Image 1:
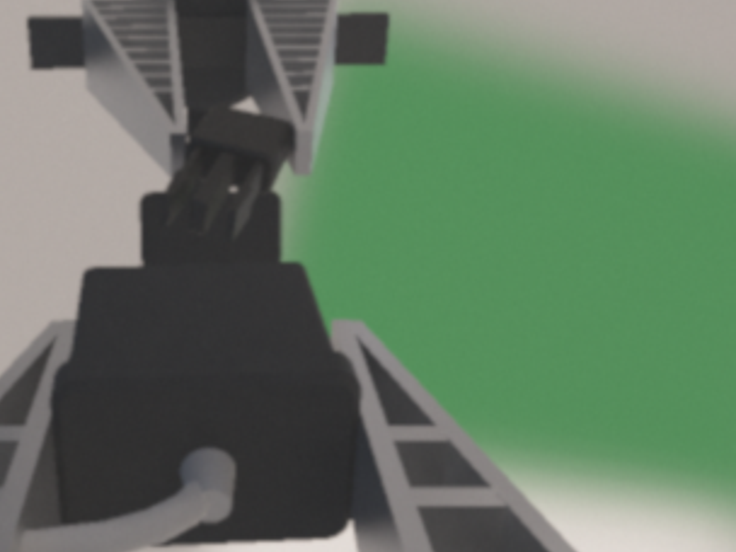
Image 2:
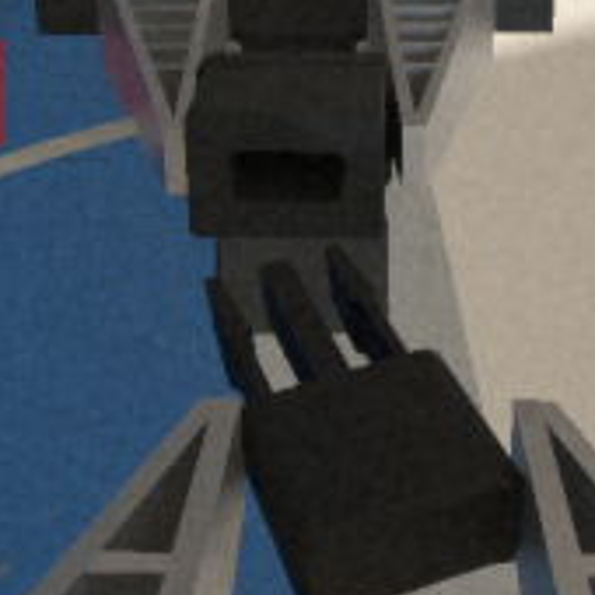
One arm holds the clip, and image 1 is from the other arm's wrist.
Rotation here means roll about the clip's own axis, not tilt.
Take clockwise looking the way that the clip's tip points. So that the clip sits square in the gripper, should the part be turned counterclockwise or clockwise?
Clockwise
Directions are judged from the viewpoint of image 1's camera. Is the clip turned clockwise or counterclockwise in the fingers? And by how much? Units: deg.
6° clockwise
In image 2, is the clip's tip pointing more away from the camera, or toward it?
Away
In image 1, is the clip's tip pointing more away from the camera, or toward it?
Toward
